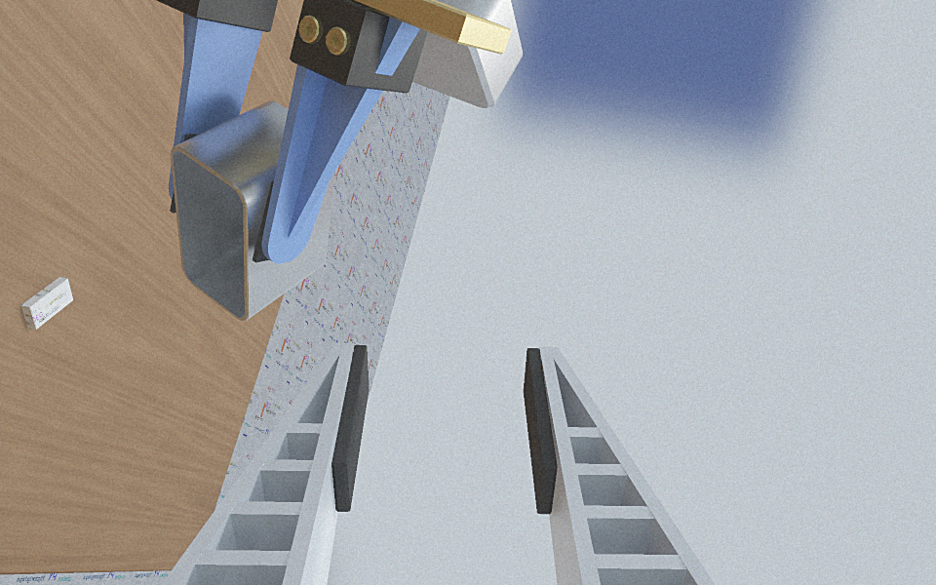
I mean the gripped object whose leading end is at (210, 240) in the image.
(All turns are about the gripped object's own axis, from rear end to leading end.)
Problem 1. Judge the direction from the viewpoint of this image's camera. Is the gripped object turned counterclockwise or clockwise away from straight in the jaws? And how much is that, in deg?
Clockwise, 8 degrees

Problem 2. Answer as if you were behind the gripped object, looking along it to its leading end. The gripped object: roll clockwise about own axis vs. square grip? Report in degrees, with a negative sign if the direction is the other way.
-8

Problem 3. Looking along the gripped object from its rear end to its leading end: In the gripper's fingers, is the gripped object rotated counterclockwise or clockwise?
Counterclockwise

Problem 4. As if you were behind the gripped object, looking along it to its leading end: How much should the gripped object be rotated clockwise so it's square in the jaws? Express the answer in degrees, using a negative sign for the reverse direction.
8
